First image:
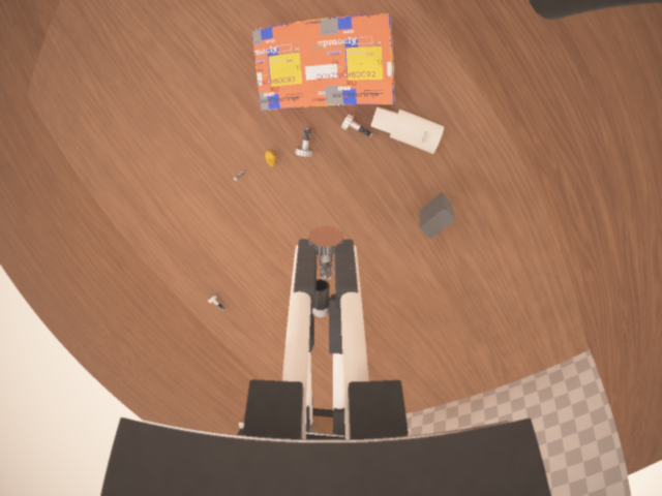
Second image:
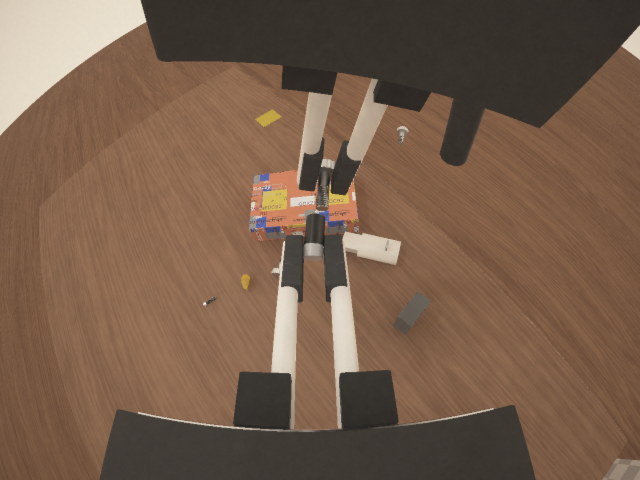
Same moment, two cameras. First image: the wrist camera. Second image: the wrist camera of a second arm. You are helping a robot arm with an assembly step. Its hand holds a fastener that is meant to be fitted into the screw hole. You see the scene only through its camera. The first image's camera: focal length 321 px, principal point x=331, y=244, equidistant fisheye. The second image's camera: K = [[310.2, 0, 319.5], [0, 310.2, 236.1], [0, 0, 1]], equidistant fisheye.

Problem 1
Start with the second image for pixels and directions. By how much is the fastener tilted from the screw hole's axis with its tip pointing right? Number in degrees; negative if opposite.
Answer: 0
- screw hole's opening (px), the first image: x=320, y=285
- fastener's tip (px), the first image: x=325, y=275
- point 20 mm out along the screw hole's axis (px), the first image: x=320, y=261
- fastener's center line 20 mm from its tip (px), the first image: x=325, y=250
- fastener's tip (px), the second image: x=321, y=208
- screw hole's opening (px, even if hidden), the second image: x=316, y=217
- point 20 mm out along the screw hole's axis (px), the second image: x=318, y=187
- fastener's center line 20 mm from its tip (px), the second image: x=323, y=180
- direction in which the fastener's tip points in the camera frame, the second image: [-0.06, 0.94, -0.34]
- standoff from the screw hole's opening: 6.9 mm
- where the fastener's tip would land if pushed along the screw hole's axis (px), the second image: x=321, y=219
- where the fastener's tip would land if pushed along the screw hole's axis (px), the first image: x=325, y=283
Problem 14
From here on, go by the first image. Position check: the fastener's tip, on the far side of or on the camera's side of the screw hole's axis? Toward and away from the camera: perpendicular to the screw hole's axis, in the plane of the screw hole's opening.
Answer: far side
